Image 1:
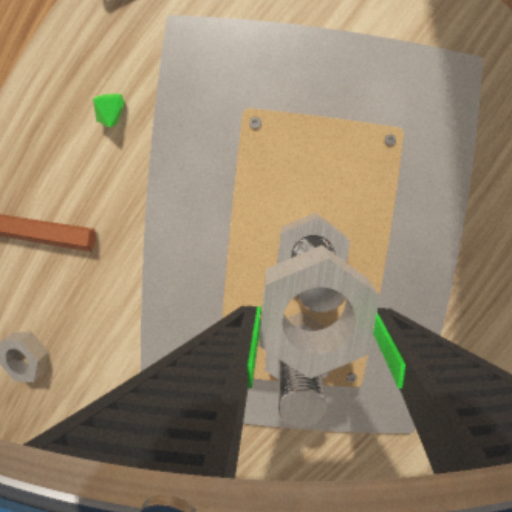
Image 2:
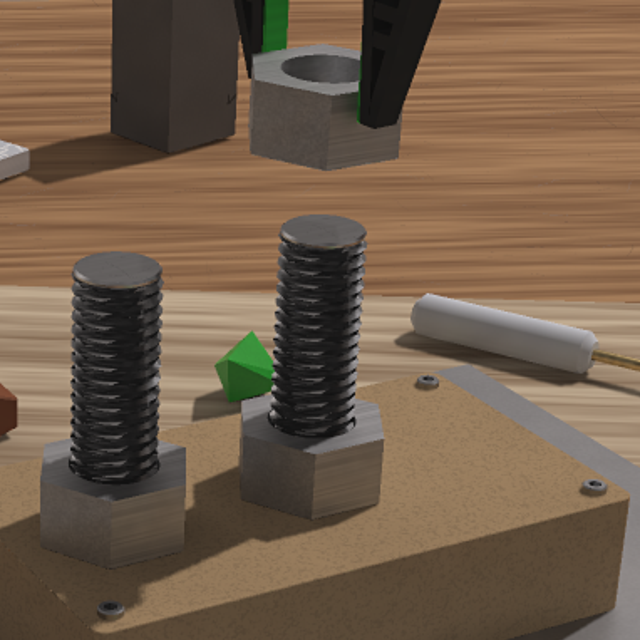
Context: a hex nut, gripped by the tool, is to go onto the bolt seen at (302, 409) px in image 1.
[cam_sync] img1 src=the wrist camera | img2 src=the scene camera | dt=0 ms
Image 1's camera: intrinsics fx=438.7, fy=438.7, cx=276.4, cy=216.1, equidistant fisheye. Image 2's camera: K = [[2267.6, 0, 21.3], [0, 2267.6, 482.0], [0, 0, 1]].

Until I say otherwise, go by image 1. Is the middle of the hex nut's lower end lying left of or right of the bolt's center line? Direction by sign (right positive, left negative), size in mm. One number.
6.6

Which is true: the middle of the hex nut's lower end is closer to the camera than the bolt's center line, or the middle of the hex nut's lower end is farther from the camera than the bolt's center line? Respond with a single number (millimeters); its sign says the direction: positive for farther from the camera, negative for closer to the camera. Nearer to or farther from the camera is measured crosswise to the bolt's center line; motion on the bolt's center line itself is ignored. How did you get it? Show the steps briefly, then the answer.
Image 1: leading end at (313, 301), bolt at (302, 409)
Image 2: leading end at (321, 143), bolt at (117, 266)
Let g be the gap along the axis, d the offset away from image 1's camera, and s the offset to the right in image 1
s ≈ 6.6 mm
In image 1 it looks -27.0 mm out along the axis: 0.56 g + 0.83 d - 0.03 s = -27.0
In image 2 it looks 22.3 mm out along the axis: 0.93 g - 0.25 d - 0.27 s = 22.3
Solving: g = 14.6 mm, d = -42.1 mm
Answer: -42.1

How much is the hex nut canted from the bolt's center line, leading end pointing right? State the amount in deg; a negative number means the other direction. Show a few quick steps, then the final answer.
Leading end at (313, 301)
10 mm back along its center line: (317, 315)
If it were straight, that would be at (316, 315)
The difference has a component of 0.8 px right
At about 4.32 px/mm, that's 0.8 / 4.32 = 0.2 mm
Its rear end leans asin(0.2 / 10) = 1° that way, so its leading end points left
Answer: -1
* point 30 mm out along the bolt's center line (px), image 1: (307, 471)
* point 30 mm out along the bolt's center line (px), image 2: (121, 97)
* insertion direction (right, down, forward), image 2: [0.00, 0.89, 0.45]
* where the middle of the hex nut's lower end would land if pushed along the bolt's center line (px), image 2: (317, 221)
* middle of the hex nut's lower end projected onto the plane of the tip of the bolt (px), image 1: (310, 284)
